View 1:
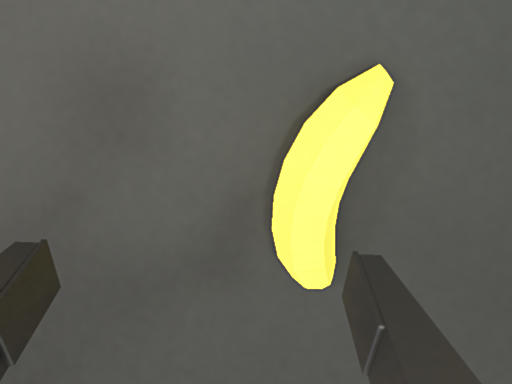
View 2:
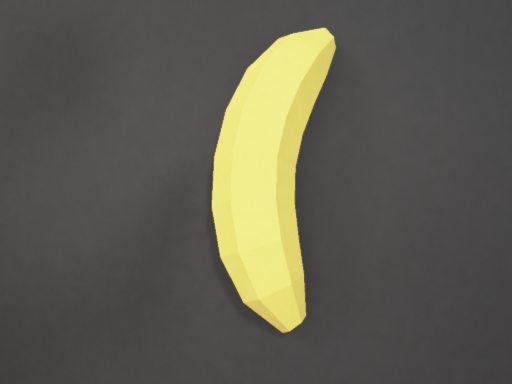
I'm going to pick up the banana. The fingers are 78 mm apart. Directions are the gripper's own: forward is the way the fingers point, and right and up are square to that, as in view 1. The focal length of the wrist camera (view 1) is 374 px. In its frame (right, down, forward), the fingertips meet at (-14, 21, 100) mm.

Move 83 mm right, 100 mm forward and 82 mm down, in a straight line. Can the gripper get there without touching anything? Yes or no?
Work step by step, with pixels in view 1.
Path of the gripper's tip: (202, 268) to (359, 259)
Height above the table: 112 mm to 11 mm
After 136 mm, a finger hits the banana at (284, 247).
Answer: No

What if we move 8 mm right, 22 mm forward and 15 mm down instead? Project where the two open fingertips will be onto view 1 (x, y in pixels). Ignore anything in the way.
(119, 254) and (349, 263)

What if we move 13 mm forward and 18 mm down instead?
(85, 278) and (328, 286)

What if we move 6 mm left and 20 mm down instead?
(49, 313) and (315, 321)

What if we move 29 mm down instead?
(74, 334) and (328, 341)
